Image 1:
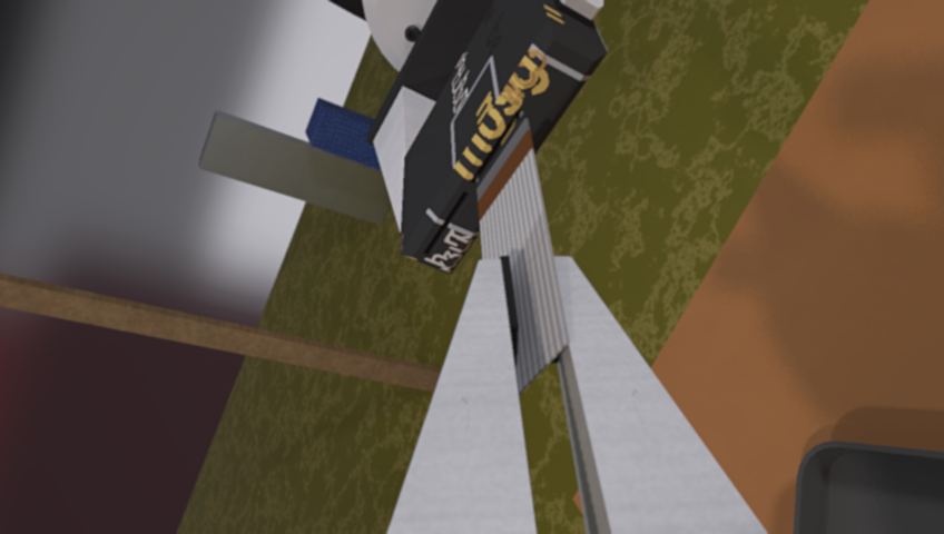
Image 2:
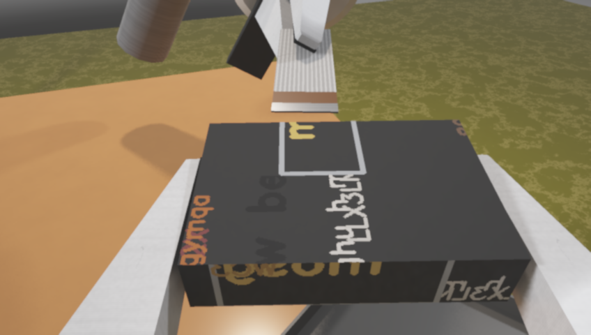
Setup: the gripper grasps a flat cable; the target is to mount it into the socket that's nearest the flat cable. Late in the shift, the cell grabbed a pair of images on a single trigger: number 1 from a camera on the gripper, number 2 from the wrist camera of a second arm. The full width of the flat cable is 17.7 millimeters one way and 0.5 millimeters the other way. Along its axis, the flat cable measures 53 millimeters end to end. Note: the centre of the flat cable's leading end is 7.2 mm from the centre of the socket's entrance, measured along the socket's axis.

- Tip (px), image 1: x=501, y=155
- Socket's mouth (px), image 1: x=496, y=148
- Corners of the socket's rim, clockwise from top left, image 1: x=518, y=110, x=524, y=112, x=476, y=184, x=471, y=182
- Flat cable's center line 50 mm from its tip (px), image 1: x=527, y=362
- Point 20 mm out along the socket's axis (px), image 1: x=505, y=207
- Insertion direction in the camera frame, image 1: [-0.05, -0.65, 0.76]
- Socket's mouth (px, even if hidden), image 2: x=315, y=131
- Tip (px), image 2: x=304, y=112
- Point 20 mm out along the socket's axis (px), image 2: x=312, y=90
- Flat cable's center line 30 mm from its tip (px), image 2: x=305, y=59
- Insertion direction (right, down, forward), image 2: [0.02, 0.66, -0.75]
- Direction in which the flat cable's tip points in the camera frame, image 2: [-0.02, 0.65, -0.76]
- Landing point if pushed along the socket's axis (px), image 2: x=305, y=128
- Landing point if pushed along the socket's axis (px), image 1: x=498, y=136
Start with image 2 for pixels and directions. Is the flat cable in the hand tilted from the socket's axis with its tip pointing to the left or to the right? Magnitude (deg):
Left, 2°
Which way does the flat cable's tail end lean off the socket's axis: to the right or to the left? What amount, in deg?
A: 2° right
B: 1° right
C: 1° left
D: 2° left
A
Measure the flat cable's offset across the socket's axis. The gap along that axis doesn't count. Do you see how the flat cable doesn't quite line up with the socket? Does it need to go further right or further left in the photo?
It needs to go further right.
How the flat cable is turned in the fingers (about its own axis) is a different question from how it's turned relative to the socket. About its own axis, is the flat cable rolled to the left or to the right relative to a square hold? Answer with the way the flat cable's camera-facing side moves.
Left
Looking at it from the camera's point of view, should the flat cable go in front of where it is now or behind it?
behind
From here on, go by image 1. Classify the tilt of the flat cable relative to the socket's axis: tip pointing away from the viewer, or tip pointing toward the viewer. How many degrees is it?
Toward, 2°
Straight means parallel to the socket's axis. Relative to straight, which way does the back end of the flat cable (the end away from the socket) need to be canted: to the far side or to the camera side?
Camera side
